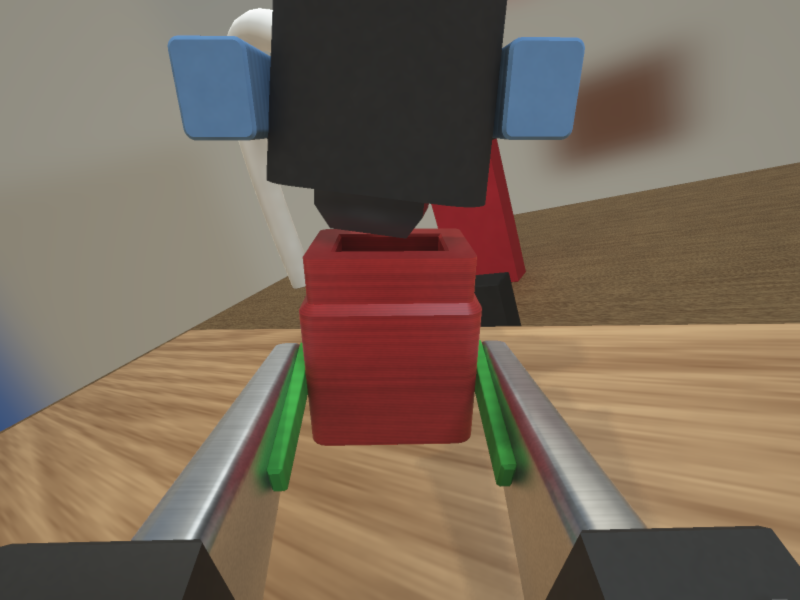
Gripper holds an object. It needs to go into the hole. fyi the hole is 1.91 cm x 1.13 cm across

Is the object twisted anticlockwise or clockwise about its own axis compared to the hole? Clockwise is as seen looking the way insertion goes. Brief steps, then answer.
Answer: Across its tip, its midline runs from (336, 223) to (409, 233)
Matched to the hole, that would run from (335, 225) to (409, 231)
So it's rolled about 10° clockwise
Final answer: clockwise
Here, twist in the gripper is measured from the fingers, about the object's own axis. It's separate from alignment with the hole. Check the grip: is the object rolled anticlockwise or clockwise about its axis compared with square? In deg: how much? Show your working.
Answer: Across its tip, its midline runs from (336, 223) to (409, 233)
Square in the fingers, that would run from (335, 225) to (409, 231)
So it's rolled about 10° clockwise
Final answer: 10° clockwise
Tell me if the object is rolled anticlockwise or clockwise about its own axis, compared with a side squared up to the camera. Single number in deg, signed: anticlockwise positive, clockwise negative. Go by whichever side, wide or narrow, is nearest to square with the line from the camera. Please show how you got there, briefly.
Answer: Across its tip, its midline runs from (336, 223) to (409, 233)
Square to the camera, that would run from (335, 225) to (409, 231)
So it's rolled about 12° clockwise
Final answer: -12
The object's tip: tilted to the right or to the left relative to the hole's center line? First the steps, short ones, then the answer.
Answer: Tip at (372, 228)
30 mm back along its center line: (386, 35)
If it were straight, that would be at (367, 34)
The difference has a component of 19.2 px to the right
At about 6.57 px/mm, that's 19.2 / 6.57 = 2.9 mm
Its back end leans asin(2.9 / 30) = 6° that way, so its tip points to the left
Final answer: left
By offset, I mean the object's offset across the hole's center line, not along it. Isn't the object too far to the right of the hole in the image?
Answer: No
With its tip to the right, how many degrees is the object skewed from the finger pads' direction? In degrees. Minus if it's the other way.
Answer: -6
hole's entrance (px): (390, 241)
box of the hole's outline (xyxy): [334, 233, 445, 250]
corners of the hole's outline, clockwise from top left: (341, 234), (438, 233), (445, 250), (334, 250)
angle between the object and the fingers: 90°
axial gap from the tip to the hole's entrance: 2.4 mm
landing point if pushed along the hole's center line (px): (373, 241)
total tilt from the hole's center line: 6°
